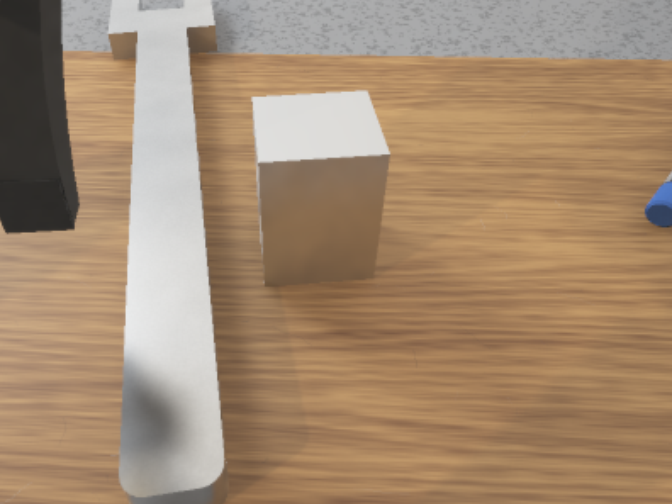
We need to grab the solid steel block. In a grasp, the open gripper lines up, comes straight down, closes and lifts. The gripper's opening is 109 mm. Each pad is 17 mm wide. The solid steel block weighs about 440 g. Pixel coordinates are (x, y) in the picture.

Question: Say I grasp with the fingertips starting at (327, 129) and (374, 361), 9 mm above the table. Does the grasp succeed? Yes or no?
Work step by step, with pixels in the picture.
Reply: Way in: clear.
The fingers overlap it by 40 mm from their tips.
Width at the pads: 32 mm
Once gripped, the pads press on it head-on.
Weight: about 440 g
Center of mass: (314, 190), 13 mm horizontally from the middle of where it's gripped
The pads can hold that.
Answer: Yes
